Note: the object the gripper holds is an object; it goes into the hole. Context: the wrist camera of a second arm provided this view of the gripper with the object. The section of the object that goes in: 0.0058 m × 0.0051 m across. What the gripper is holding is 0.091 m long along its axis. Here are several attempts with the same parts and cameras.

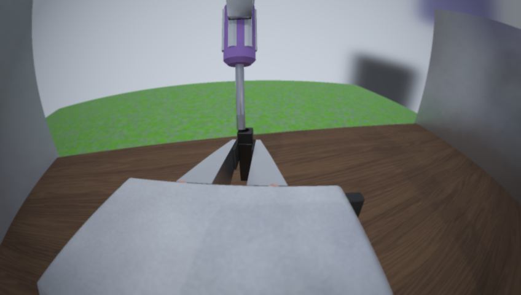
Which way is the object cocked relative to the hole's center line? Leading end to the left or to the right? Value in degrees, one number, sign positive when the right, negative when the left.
-1
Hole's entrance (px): (245, 130)

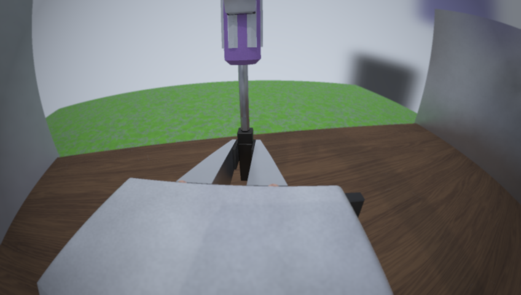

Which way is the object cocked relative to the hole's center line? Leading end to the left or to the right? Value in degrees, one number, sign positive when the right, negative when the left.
0
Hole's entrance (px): (245, 130)

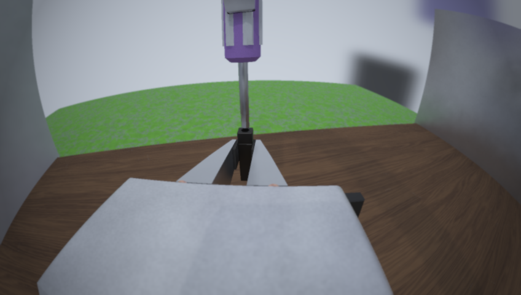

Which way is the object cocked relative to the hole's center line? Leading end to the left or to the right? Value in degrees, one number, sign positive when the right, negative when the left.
0
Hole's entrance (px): (245, 130)

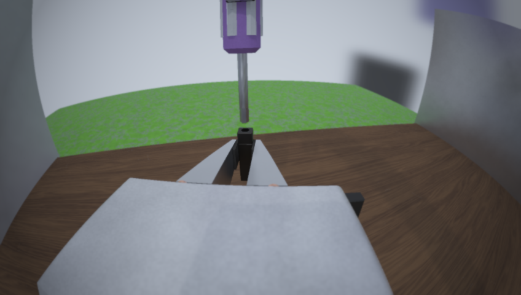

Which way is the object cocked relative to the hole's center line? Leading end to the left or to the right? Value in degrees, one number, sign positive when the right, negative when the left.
0
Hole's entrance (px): (245, 130)

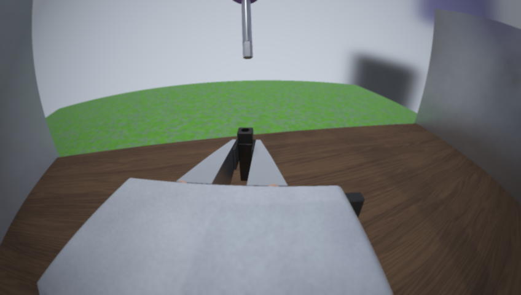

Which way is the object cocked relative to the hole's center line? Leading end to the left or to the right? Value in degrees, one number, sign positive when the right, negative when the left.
+1
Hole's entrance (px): (245, 130)

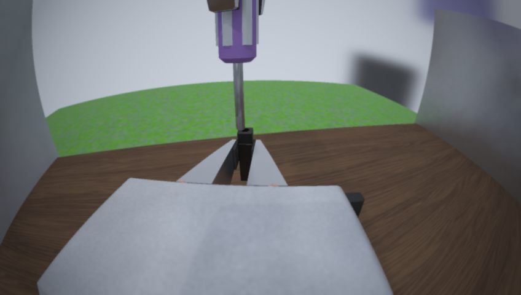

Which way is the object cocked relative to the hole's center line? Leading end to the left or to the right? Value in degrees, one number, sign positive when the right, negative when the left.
0
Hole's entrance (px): (245, 130)

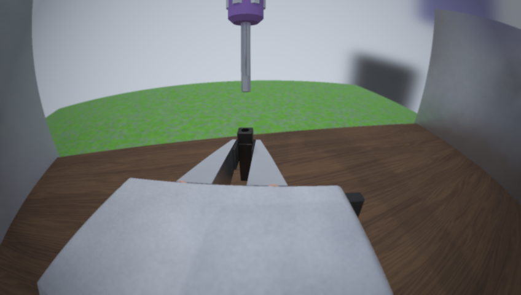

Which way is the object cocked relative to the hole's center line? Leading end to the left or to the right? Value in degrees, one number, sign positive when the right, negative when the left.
-1
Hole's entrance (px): (245, 130)

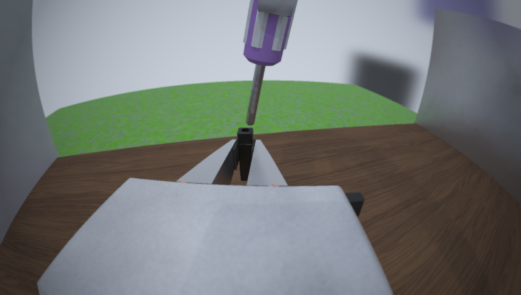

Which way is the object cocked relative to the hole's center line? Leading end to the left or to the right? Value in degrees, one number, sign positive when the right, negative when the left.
-10
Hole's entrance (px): (245, 130)
